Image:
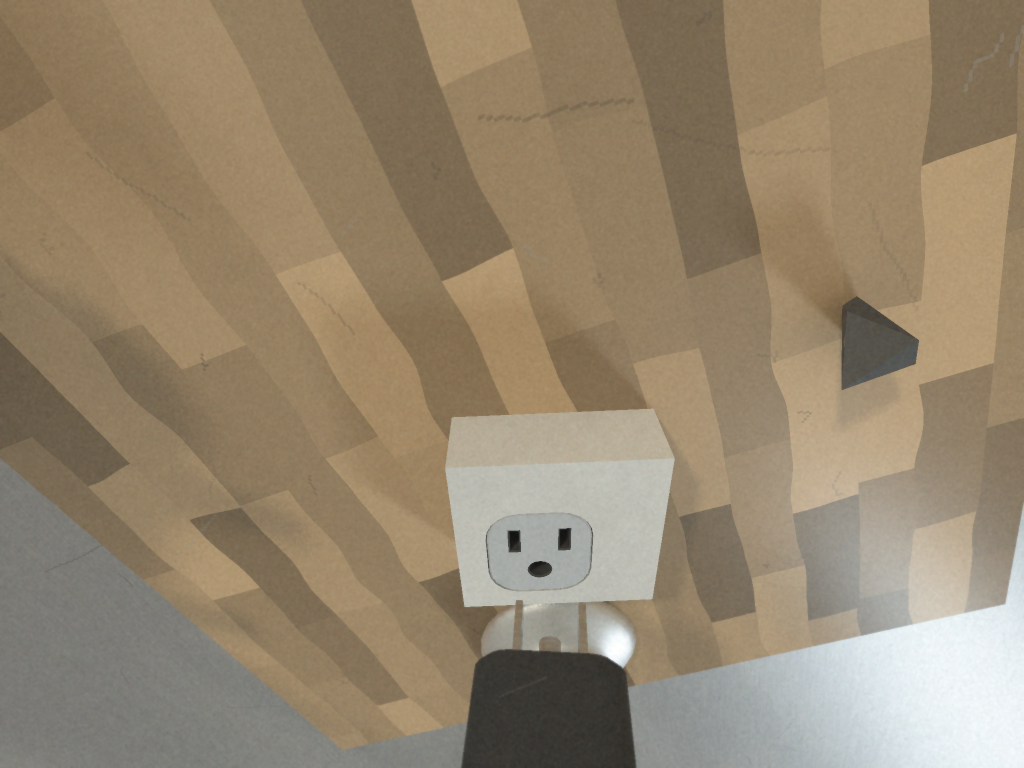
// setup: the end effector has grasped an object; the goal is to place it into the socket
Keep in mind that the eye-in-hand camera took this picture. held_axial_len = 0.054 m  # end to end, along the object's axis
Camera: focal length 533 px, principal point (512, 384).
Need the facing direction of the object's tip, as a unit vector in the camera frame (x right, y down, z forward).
[0.07, -0.54, 0.84]
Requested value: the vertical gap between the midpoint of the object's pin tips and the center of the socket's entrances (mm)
24.2 mm
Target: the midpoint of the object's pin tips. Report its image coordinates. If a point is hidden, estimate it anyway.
(550, 624)
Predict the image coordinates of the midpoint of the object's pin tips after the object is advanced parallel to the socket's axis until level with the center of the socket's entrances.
(542, 536)
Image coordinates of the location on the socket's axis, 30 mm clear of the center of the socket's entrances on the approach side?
(548, 668)
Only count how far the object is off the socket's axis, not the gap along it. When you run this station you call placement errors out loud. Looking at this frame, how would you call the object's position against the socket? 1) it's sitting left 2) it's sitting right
2
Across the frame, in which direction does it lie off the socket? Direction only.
right
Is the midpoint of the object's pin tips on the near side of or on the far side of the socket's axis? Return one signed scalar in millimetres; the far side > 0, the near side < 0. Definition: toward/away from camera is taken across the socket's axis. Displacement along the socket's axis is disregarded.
-6.4
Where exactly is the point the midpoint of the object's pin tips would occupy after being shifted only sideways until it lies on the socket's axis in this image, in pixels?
(546, 642)
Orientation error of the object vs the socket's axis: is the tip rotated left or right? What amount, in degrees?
Right, 5.2 deg
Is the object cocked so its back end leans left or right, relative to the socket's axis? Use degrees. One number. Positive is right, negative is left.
-5.2
